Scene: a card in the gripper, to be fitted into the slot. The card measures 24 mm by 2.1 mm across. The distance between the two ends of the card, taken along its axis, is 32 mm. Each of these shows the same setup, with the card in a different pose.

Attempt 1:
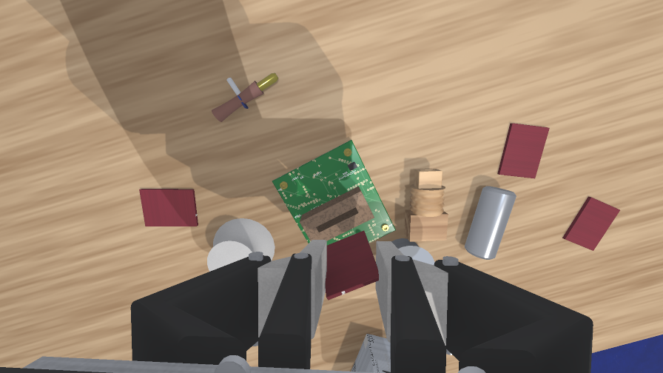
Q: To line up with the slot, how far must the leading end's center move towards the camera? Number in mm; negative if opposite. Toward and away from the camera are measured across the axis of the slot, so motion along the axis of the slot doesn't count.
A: 6.5

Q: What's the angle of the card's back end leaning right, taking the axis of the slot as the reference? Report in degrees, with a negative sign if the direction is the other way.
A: 3

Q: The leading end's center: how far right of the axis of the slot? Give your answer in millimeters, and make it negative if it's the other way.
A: 2.3

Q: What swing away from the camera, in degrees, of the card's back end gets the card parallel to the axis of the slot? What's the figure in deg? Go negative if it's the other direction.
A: -14
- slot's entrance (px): [337, 220]
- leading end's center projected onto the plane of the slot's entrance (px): [342, 230]

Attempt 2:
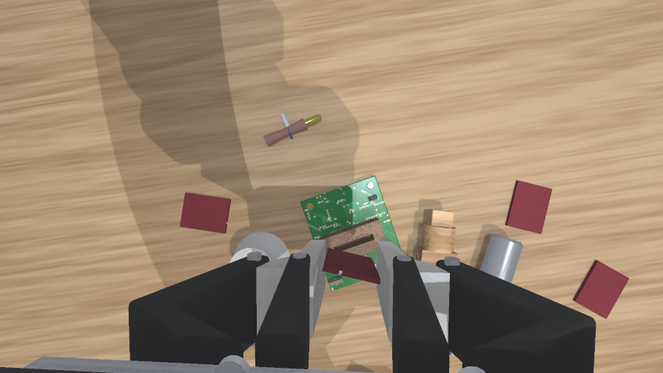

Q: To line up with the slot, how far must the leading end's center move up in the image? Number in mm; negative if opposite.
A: 1.1

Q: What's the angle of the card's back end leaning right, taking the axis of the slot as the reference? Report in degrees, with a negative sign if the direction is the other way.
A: 0

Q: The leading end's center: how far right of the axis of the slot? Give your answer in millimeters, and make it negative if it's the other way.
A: -3.7

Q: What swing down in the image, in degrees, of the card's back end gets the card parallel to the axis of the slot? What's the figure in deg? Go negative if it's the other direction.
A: 0
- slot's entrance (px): [354, 243]
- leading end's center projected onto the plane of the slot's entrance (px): [348, 245]

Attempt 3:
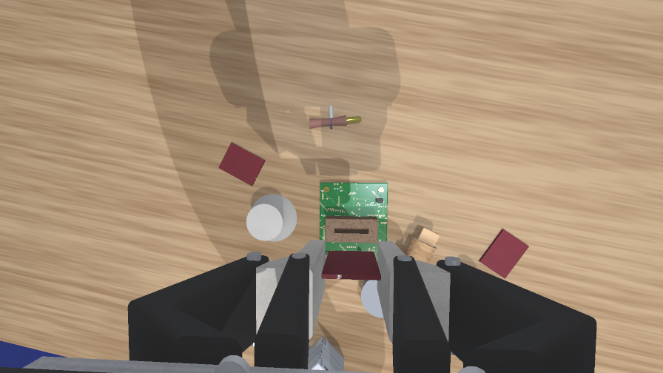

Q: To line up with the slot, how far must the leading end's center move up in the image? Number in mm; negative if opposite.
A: 0.0

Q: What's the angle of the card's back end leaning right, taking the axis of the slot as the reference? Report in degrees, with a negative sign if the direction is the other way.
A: 0

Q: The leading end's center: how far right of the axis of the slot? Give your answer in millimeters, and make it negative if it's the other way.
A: 0.0

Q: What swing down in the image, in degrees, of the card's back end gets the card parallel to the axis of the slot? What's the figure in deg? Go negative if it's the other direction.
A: 0
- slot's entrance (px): [351, 230]
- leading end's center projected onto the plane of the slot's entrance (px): [351, 230]
